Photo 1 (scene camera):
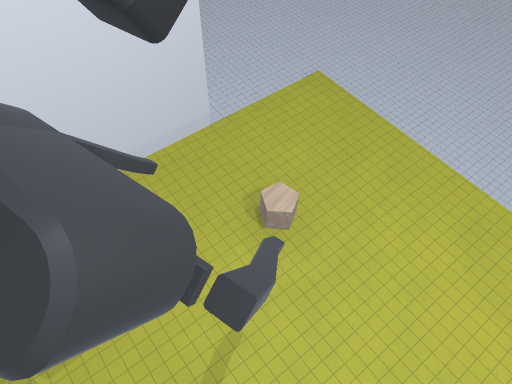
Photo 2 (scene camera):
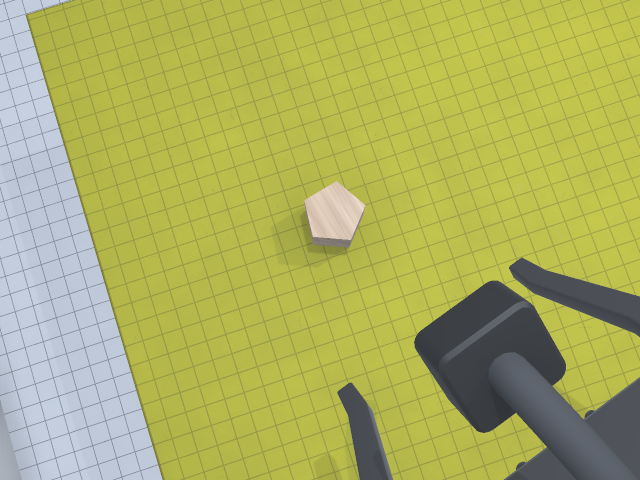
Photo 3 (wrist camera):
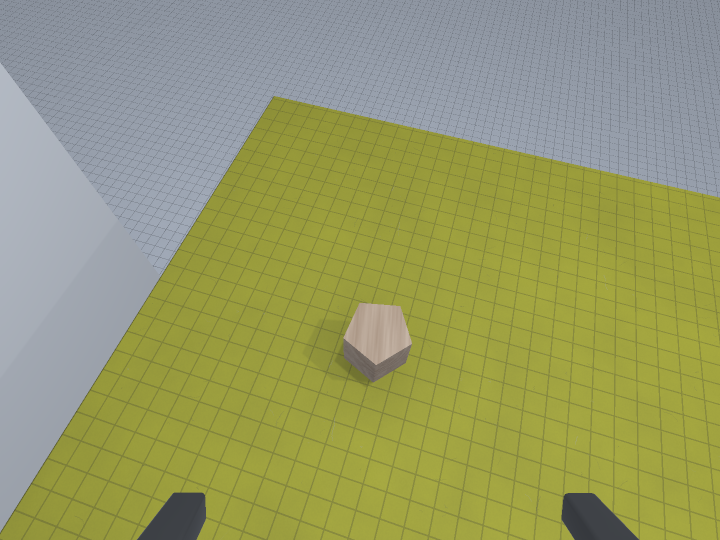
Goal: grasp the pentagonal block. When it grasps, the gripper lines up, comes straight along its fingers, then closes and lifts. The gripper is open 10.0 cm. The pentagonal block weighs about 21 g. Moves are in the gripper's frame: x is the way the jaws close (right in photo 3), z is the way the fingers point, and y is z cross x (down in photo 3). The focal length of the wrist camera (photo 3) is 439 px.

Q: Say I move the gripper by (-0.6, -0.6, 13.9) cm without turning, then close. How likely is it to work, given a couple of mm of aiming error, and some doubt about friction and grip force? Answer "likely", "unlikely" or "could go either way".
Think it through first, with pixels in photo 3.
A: Open fingertips: (272, 333) and (441, 334)
Their height above the table: 2.7 cm
Way in: clear.
The fingers overlap it by 1.2 cm from their tips.
Width at the pads: 3.8 cm
Once gripped, the pads press on it head-on.
Weight: about 21 g
Center of mass: (376, 341)
The pads can hold that.
Answer: likely
